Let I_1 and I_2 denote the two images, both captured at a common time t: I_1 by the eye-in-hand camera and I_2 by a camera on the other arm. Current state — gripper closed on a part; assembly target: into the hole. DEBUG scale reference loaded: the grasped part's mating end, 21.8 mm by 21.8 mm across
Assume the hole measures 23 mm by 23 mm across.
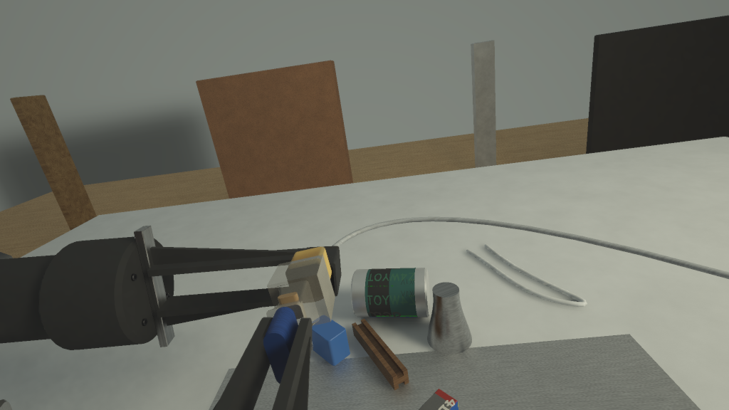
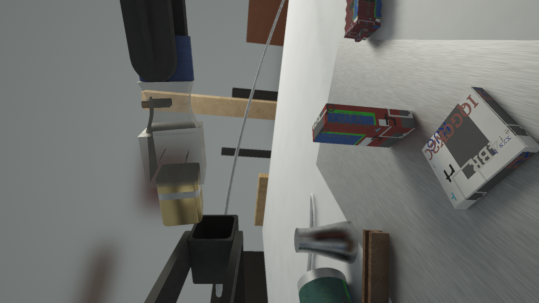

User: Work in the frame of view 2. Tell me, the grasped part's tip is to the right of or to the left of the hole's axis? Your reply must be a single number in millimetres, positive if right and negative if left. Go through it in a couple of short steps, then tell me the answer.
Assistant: Tip at x=184, y=215, hole at x=214, y=226
Gap along the axis ≈ 8.7 mm
Pushed straight in, it lands at x=186, y=227
Its miss has a component of 28.2 px left
Scale that way ≈ 1.68 px/mm
Offset = 28.2 / 1.68 = 16.8 mm
Final answer: -16.8

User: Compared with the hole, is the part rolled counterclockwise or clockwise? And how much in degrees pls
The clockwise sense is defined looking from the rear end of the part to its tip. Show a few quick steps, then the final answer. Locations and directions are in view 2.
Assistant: Across its tip, its midline runs from x=166, y=216 to x=202, y=213
Matched to the hole, that would run from x=167, y=215 to x=201, y=215
So it's rolled about 10° counterclockwise
Final answer: 10° counterclockwise

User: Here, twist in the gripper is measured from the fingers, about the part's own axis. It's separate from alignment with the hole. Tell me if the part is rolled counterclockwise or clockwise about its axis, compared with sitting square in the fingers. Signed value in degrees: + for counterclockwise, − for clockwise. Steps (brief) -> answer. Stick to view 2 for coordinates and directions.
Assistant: Across its tip, its midline runs from x=166, y=216 to x=202, y=213
Square in the fingers, that would run from x=168, y=214 to x=201, y=215
So it's rolled about 14° counterclockwise
Final answer: 14
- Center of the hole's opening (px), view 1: x=318, y=280
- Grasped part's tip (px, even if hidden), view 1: x=313, y=263
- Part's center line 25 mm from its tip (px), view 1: x=307, y=279
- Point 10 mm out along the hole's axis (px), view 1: x=315, y=287
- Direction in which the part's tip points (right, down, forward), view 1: [0.00, -0.25, 0.97]
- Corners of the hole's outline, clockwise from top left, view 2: x=200, y=215, x=235, y=215, x=230, y=238, x=190, y=238
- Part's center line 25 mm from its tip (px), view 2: x=179, y=177
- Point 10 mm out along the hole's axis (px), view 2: x=213, y=212
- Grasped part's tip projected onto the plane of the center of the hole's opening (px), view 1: x=315, y=258
